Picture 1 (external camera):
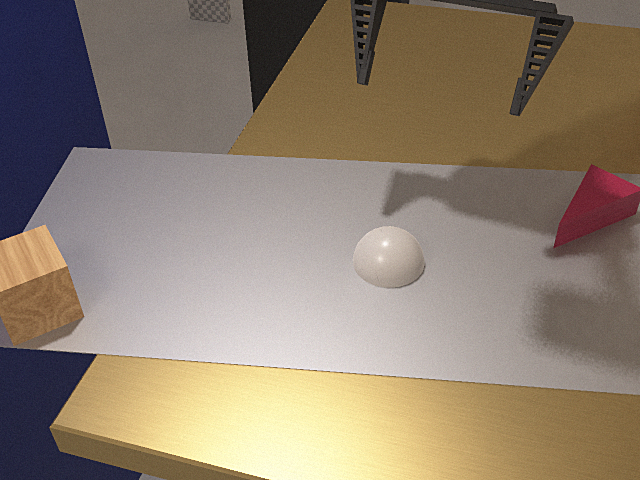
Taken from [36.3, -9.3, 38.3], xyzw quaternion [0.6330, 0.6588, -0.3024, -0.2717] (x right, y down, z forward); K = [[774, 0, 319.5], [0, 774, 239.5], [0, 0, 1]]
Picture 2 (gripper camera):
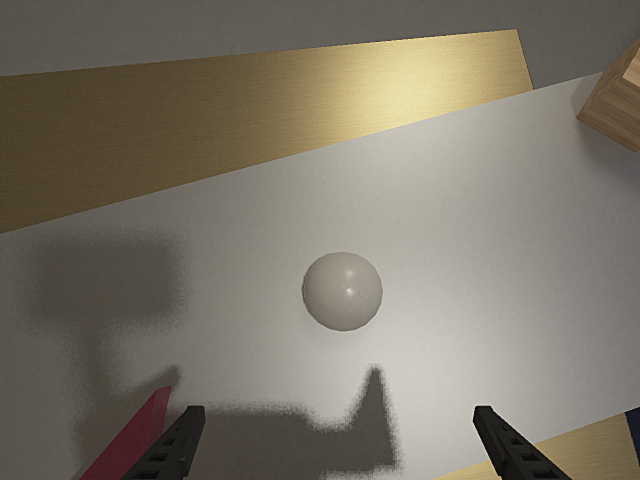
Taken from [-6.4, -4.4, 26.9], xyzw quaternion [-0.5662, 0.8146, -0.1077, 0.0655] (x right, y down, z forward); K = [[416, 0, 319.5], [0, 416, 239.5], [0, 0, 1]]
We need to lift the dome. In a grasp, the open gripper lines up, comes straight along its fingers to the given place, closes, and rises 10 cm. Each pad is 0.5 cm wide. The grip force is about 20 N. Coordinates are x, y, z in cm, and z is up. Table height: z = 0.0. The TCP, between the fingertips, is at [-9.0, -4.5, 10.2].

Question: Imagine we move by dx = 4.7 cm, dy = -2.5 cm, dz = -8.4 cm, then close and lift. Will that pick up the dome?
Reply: No.

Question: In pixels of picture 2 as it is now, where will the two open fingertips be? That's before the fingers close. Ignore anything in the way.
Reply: [259, 297] and [425, 298]

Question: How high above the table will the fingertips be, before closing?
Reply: 1.8 cm

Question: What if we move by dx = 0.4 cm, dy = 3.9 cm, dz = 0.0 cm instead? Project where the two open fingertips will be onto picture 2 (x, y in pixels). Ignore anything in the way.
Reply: [99, 442] and [374, 442]

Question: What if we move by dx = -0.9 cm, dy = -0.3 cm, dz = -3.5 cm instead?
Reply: [236, 418] and [457, 418]

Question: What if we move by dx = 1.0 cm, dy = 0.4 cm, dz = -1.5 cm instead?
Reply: [198, 386] and [441, 387]

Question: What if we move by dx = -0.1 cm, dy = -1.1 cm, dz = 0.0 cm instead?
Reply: [235, 403] and [501, 403]

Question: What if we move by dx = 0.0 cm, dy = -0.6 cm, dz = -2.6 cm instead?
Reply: [232, 399] and [462, 399]

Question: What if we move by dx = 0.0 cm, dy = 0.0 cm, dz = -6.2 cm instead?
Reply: [235, 394] and [428, 395]

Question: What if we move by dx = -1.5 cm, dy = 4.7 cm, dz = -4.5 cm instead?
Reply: [140, 470] and [359, 470]
